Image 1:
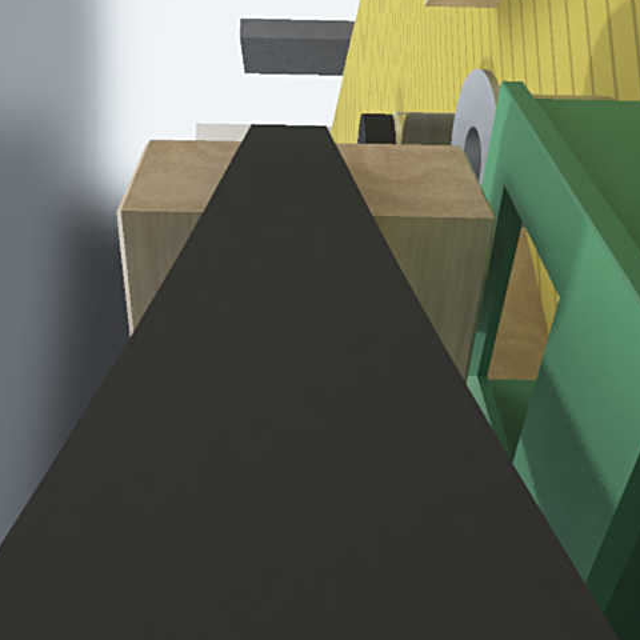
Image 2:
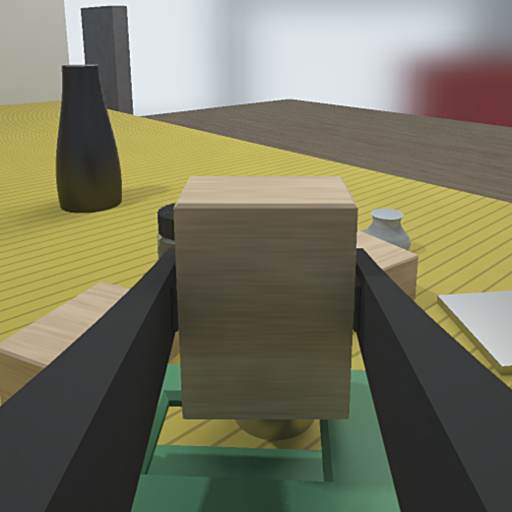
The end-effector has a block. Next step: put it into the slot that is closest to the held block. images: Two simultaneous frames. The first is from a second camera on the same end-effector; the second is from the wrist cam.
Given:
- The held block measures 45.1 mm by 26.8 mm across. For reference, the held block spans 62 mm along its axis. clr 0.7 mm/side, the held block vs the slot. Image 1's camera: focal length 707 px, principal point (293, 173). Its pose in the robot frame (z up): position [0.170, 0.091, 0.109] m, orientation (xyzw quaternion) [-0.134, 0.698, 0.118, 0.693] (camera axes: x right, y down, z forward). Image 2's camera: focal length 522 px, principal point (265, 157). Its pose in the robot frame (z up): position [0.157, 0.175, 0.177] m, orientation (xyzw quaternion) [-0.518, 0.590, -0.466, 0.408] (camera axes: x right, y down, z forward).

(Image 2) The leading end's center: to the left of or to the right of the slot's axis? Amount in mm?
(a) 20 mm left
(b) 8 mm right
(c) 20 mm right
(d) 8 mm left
b

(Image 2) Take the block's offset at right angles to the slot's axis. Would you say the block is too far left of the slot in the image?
No

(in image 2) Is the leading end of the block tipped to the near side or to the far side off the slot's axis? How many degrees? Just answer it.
0°

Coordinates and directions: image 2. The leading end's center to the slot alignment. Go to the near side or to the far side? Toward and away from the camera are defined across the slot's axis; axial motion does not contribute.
near side

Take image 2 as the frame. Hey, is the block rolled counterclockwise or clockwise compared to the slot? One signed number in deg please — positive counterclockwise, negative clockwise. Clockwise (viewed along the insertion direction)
+3

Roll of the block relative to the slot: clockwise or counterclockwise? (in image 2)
counterclockwise

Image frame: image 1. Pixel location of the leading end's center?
(463, 281)

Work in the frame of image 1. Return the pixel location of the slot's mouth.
(502, 344)

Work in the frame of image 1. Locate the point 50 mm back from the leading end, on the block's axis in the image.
(204, 276)

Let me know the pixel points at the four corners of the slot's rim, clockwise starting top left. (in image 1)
(505, 199), (552, 299), (499, 490), (467, 375)

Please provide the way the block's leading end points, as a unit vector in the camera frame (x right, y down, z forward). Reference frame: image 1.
[1.00, 0.02, 0.01]

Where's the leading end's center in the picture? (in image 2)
(265, 389)

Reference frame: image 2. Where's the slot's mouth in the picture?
(238, 430)

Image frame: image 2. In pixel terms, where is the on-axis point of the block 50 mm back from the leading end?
(265, 230)

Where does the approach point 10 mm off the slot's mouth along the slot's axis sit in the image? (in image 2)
(238, 400)

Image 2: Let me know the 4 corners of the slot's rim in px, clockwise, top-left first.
(168, 394), (319, 399), (324, 475), (143, 468)

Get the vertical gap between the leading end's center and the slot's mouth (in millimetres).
6 mm

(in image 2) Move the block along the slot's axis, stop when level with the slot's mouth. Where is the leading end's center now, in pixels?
(265, 407)

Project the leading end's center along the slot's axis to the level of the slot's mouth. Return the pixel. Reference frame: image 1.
(496, 281)

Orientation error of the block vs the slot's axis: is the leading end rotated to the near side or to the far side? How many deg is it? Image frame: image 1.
0°

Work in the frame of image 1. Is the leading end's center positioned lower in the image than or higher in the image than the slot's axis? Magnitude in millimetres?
higher, 12 mm

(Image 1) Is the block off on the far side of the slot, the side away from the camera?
Yes

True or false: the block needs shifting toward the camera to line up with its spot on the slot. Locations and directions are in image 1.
True
